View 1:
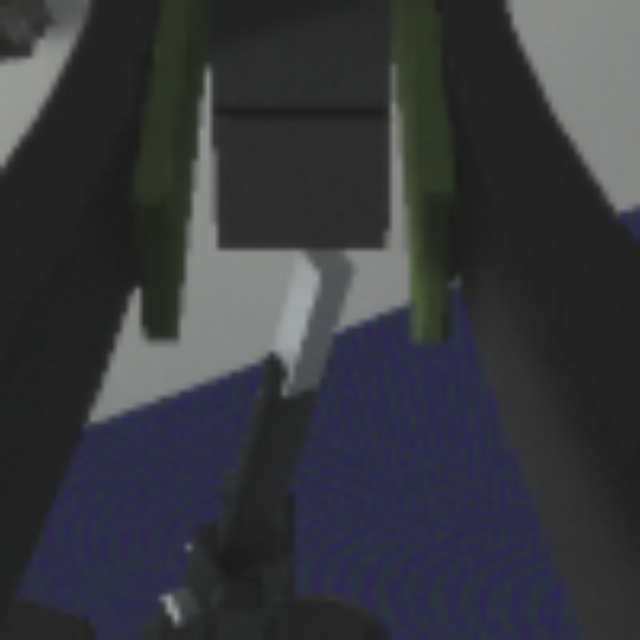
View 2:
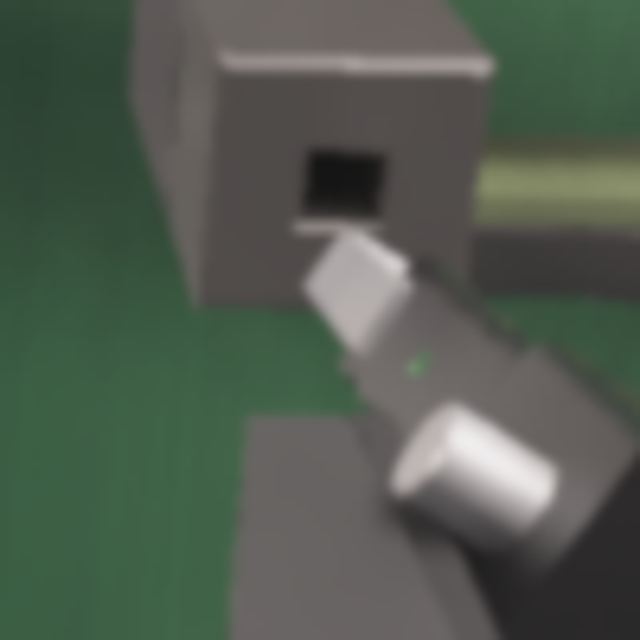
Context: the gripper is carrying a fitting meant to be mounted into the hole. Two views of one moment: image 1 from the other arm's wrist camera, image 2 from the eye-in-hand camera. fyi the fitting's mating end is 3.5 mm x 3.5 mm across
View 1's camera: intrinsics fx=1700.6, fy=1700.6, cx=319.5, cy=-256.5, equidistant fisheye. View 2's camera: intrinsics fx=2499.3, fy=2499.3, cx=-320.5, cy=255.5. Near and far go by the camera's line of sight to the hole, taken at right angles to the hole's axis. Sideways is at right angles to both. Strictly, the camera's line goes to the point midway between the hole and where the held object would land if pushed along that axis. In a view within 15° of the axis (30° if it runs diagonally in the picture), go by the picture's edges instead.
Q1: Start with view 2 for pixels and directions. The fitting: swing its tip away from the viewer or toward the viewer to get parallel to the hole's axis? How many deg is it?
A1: 11 degrees toward
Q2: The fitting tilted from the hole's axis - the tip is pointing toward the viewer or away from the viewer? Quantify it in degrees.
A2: 11 degrees away
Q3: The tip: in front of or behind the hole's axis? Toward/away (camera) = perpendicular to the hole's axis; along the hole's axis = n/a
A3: Behind
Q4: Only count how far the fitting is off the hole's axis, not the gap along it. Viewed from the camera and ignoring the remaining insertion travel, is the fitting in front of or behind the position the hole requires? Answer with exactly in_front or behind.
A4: behind
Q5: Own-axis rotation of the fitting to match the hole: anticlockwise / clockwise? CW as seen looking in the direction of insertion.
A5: Anticlockwise
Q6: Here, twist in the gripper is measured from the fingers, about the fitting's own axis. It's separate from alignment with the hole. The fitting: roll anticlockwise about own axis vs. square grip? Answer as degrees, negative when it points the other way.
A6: -31
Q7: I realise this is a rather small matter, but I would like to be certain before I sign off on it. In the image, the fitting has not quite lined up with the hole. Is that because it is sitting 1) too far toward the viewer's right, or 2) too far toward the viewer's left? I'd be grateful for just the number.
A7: 2
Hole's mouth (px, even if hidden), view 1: (303, 201)
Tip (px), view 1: (327, 258)
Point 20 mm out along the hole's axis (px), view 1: (304, 370)
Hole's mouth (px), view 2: (343, 189)
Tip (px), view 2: (355, 275)
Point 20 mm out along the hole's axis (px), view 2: (423, 343)
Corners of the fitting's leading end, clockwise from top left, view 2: (346, 225), (407, 265), (365, 324), (304, 285)
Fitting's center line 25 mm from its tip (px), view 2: (452, 385)
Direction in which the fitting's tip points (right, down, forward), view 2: [0.11, -0.16, 0.98]
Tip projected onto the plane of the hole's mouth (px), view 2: (332, 227)
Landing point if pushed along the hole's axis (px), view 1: (328, 198)
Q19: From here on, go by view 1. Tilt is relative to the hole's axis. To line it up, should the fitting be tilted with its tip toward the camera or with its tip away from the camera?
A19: Tilt it 3° with its tip away from the camera.
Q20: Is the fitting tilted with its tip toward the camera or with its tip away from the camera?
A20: It's tilted 3° with its tip toward the camera.
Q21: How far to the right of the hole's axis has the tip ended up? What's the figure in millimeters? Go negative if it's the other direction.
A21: 2
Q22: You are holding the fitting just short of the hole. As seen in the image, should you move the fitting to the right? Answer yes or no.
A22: No
